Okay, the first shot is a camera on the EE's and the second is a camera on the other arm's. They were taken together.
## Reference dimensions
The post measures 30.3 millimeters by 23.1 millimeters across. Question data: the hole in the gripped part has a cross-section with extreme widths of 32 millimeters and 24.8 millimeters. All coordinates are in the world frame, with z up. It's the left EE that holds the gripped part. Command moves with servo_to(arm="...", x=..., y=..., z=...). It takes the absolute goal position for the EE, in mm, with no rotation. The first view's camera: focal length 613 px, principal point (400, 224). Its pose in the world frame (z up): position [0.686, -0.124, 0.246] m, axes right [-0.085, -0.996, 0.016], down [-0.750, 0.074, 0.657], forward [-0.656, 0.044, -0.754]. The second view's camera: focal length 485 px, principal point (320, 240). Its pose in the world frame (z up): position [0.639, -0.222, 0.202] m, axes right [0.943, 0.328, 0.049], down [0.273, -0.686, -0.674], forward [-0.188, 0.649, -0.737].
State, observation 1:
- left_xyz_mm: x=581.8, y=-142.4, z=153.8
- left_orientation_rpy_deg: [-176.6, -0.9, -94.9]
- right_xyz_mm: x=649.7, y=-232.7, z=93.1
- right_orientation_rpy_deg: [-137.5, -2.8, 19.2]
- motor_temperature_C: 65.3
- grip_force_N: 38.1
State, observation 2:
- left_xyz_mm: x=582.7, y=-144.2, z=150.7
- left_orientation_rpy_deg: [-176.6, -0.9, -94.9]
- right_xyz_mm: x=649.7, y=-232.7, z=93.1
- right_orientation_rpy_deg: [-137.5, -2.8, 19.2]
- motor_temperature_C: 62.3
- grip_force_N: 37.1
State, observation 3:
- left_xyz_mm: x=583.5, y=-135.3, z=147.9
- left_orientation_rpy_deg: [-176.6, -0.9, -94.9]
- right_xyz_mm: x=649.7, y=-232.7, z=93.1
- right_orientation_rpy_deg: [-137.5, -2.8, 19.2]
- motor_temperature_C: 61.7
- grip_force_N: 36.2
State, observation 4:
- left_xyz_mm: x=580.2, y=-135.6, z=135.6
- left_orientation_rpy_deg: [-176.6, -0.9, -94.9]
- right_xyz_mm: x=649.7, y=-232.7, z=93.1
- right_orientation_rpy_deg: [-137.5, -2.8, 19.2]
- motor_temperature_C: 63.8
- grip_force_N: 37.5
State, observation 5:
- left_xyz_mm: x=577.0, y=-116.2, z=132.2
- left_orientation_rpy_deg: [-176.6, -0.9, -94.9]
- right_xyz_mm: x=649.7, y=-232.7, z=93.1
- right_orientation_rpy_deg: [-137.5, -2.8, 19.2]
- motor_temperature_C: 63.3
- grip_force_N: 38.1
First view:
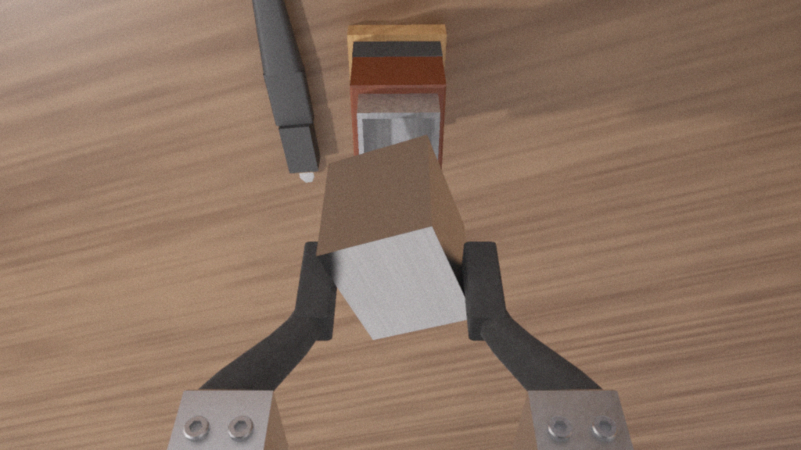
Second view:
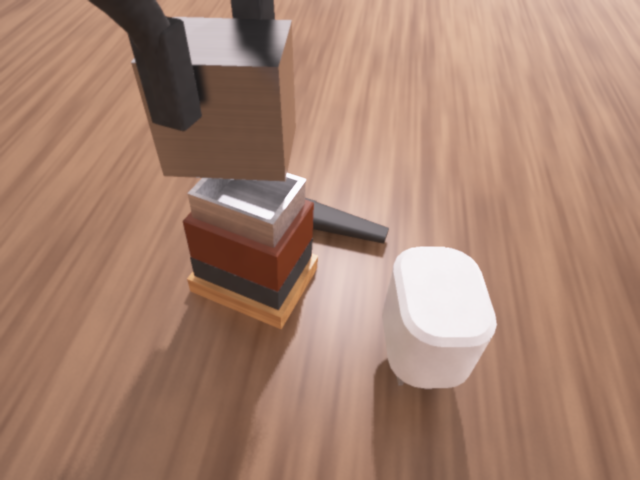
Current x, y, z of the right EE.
x=649.7, y=-232.7, z=93.1
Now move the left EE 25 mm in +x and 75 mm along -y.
servo_to(arm="left", x=602.0, y=-191.2, z=132.2)
